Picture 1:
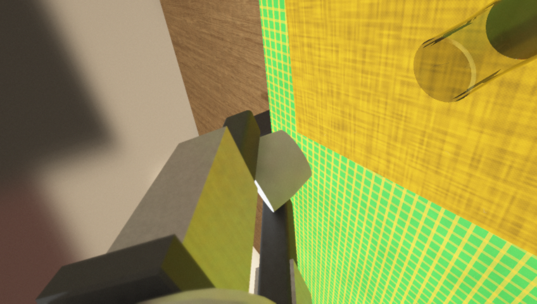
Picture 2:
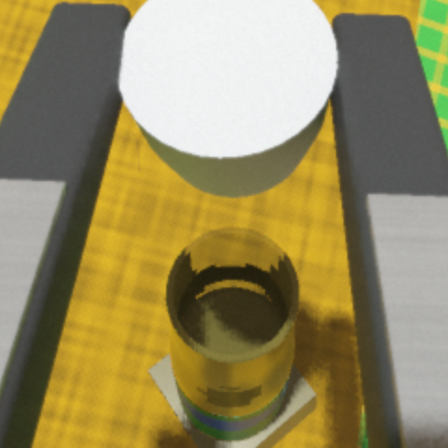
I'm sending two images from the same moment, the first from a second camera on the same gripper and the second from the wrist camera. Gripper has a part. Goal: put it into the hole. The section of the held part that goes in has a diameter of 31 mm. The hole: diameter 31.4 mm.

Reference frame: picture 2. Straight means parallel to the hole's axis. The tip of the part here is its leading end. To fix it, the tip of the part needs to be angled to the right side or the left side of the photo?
It needs to be angled to the left side.

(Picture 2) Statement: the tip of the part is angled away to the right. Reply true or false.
true

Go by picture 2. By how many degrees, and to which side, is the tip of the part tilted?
3.9° to the right

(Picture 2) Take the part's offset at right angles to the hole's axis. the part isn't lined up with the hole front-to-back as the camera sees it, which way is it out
back, away from the camera

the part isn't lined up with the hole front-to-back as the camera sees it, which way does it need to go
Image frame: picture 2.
forward, toward the camera
